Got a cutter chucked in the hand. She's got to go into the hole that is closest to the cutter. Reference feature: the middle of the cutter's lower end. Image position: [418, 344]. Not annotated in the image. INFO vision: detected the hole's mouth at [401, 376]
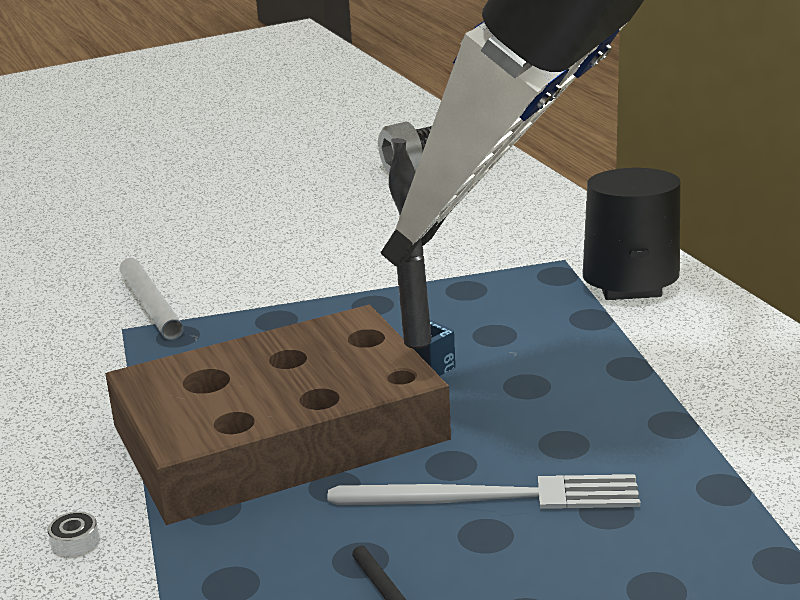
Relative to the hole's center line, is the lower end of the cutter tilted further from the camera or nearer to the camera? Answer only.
Nearer
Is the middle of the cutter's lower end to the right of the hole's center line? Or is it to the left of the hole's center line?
Right
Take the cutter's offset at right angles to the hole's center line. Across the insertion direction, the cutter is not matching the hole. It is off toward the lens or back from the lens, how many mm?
Toward the lens, 4.2 mm.
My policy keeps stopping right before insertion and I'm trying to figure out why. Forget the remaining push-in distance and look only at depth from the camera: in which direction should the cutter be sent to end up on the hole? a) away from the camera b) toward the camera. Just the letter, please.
a
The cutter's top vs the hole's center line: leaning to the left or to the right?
Left
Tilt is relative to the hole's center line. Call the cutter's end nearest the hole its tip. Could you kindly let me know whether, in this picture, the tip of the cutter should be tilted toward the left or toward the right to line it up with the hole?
The tip should be tilted toward the left.
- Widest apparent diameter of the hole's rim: 28 px
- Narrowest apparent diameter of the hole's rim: 14 px
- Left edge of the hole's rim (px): [387, 376]
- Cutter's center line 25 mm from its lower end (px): [412, 285]
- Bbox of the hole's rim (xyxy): [387, 369, 415, 383]
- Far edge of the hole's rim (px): [400, 369]
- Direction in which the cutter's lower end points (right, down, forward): [0.09, 0.95, 0.30]
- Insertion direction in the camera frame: [0.05, 0.88, 0.47]
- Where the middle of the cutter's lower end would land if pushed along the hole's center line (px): [419, 380]
